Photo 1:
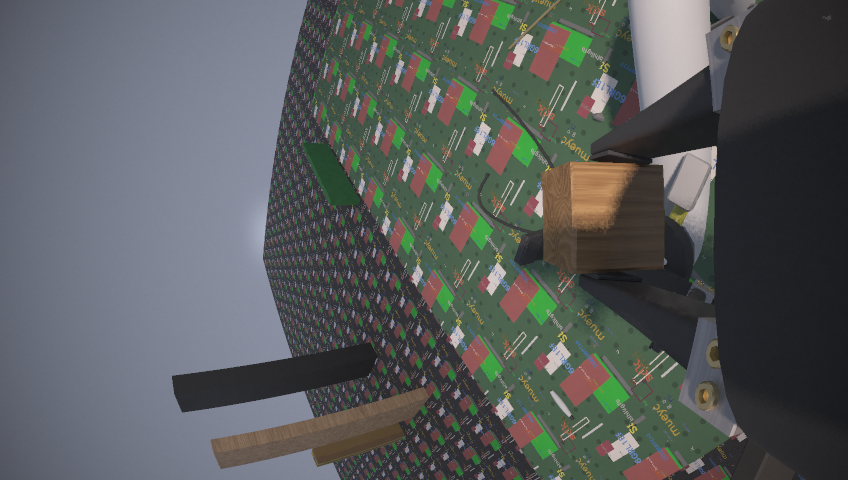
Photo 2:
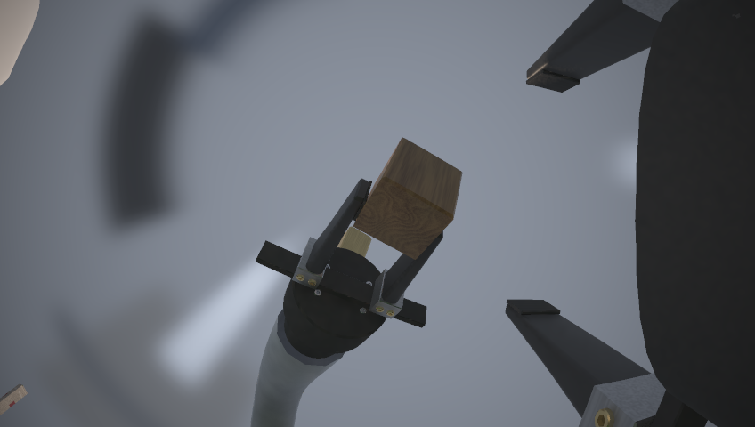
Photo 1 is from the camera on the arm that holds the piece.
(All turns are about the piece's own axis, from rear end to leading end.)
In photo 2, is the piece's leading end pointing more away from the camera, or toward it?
toward
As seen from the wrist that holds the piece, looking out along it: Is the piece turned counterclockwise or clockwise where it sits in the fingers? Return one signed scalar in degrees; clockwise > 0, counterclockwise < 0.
-6.9
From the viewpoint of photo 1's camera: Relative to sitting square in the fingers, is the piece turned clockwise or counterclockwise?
counterclockwise
